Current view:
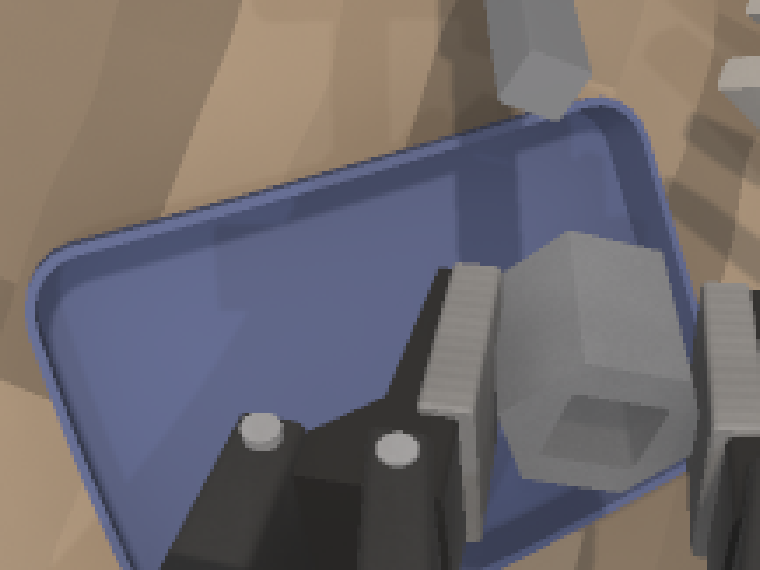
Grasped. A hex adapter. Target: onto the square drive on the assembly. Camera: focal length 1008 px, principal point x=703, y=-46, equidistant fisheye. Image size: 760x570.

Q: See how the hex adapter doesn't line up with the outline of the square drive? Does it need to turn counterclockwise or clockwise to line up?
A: clockwise

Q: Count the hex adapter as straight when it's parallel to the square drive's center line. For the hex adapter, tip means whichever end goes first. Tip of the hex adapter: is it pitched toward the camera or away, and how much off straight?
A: Away, 9°

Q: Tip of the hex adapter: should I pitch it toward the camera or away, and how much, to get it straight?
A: Toward, 9°

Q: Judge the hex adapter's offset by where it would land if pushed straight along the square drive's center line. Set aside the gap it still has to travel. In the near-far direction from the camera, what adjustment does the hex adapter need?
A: Move it nearer the camera.

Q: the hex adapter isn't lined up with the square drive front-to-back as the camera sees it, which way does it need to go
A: forward, toward the camera

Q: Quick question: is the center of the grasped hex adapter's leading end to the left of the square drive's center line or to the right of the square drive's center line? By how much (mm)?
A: 0.8 mm left

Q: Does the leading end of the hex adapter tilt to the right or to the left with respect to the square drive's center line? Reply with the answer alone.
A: Right

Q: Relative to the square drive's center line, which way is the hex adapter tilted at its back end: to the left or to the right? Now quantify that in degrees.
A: 3 degrees left
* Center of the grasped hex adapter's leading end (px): x=585, y=299
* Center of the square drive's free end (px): x=545, y=87
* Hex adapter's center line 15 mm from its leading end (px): x=595, y=375
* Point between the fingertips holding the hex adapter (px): x=597, y=344
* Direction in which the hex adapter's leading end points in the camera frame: [-0.18, -0.42, 0.89]
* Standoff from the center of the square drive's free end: 44.9 mm
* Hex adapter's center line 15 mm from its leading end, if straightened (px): x=604, y=384
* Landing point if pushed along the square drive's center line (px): x=542, y=98
